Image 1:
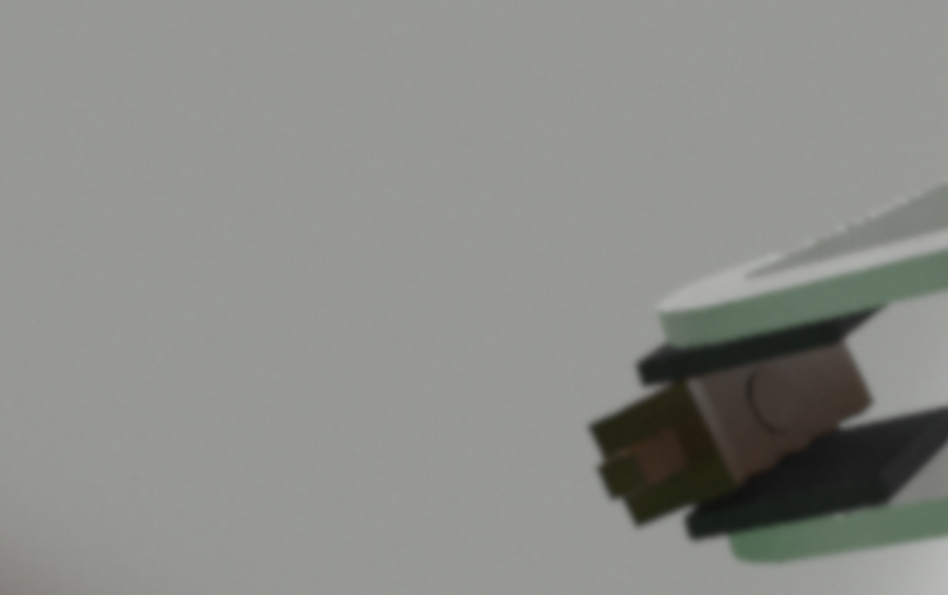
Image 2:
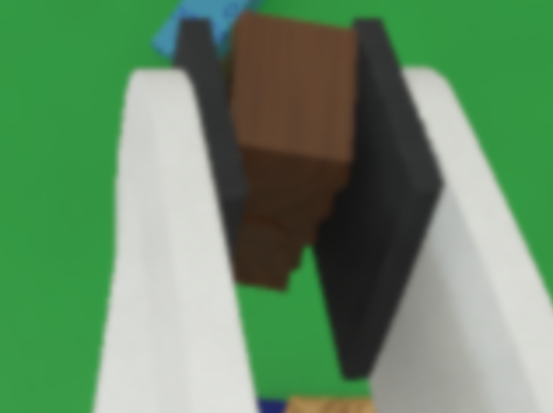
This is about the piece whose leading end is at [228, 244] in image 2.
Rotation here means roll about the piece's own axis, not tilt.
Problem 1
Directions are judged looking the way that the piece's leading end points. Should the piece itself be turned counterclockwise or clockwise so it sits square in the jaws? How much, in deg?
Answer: 12 degrees counterclockwise
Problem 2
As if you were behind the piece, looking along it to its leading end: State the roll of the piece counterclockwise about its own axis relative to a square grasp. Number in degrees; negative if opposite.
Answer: -12
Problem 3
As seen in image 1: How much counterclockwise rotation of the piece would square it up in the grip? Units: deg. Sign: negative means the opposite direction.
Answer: -12
